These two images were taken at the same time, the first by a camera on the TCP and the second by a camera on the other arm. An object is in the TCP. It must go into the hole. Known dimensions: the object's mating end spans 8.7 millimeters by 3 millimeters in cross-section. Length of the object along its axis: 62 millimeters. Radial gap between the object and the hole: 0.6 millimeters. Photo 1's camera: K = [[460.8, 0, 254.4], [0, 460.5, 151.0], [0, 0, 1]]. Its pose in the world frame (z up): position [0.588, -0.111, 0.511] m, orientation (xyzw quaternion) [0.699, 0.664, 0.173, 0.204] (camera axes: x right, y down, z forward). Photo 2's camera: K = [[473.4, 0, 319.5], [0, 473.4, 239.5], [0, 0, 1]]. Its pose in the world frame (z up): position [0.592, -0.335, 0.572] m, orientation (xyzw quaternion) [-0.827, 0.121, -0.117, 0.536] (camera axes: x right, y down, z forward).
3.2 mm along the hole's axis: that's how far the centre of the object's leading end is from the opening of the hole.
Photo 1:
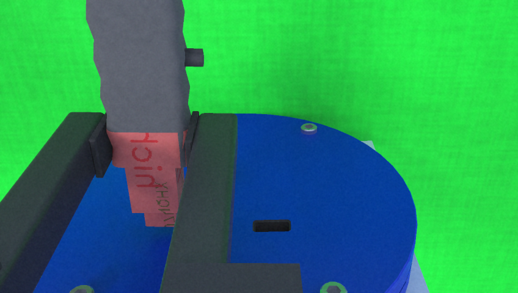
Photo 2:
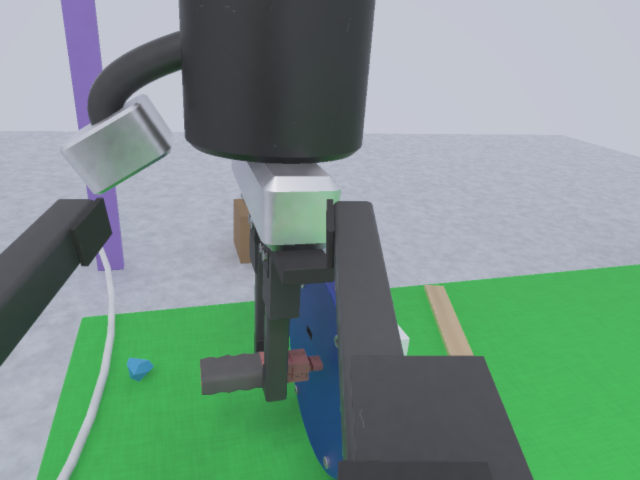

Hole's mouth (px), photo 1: [271, 225]
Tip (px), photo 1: [162, 223]
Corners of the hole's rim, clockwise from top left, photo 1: [254, 221], [288, 220], [289, 230], [254, 230]
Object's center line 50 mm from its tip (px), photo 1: [141, 49]
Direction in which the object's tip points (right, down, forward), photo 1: [-0.01, 0.85, 0.52]
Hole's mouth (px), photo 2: [309, 332]
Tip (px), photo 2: [320, 362]
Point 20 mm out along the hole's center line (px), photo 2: [276, 337]
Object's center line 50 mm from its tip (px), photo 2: [225, 373]
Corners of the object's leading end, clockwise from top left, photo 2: [318, 355], [323, 365], [322, 369], [318, 360]
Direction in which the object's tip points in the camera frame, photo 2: [0.96, -0.04, 0.27]
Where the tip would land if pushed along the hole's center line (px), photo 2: [326, 361]
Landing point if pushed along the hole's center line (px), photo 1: [164, 231]
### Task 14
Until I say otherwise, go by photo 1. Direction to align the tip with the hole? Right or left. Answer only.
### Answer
Right
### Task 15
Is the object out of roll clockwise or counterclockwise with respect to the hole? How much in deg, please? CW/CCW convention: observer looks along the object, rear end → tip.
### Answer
Counterclockwise, 2°
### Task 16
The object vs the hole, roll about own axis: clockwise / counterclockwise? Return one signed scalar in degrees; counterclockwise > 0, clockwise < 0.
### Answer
2
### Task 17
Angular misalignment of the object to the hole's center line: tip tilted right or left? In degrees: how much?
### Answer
Left, 3°
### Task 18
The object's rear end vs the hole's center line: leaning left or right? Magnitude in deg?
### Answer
Right, 3°
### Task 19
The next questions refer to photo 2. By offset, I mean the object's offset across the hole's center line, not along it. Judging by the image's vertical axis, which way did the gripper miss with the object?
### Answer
Down
